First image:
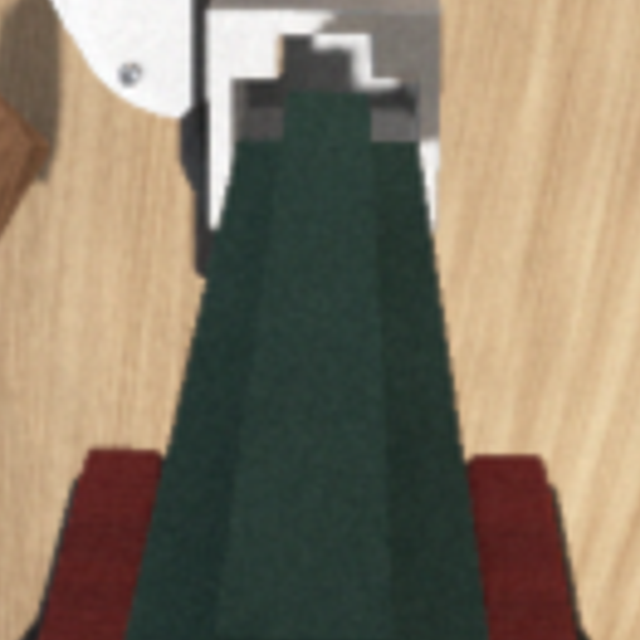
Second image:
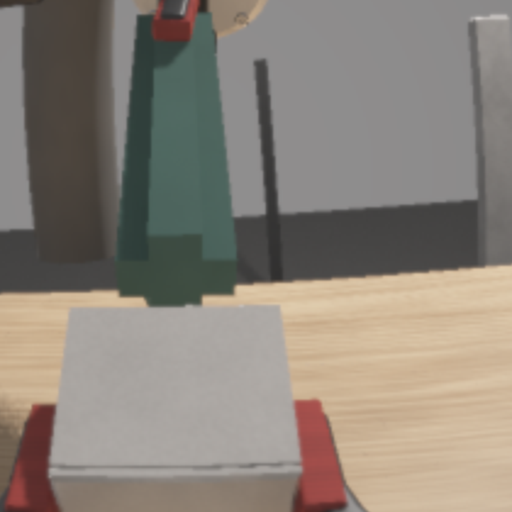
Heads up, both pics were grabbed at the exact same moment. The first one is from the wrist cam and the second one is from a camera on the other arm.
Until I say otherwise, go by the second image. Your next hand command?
It's lined up and straight, so guide it straight in.
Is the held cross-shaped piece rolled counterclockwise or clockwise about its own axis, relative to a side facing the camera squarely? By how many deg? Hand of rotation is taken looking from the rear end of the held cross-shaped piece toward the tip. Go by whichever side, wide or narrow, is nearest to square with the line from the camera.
1° clockwise
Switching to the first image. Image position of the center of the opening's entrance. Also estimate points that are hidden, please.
(324, 123)
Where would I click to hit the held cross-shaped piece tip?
(327, 178)
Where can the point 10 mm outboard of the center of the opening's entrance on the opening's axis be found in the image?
(323, 145)
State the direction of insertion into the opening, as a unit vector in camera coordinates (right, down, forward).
[0.03, -0.20, 0.98]
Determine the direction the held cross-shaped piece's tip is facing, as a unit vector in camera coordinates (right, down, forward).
[0.03, -0.20, 0.98]
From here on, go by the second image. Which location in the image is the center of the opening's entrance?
(176, 369)
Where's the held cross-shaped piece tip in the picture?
(176, 279)
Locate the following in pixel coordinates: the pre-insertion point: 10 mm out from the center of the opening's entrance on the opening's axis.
(176, 327)
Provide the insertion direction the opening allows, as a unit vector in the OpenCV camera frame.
[0.00, 0.60, -0.80]
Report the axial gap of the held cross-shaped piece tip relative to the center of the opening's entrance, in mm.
23.4
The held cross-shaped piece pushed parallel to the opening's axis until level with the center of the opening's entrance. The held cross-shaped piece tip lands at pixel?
(177, 372)
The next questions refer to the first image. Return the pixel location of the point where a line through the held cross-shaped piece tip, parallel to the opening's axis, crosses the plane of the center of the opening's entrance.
(329, 124)
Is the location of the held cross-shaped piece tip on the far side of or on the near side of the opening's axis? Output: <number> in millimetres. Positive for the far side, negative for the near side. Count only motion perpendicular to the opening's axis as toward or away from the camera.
0.0
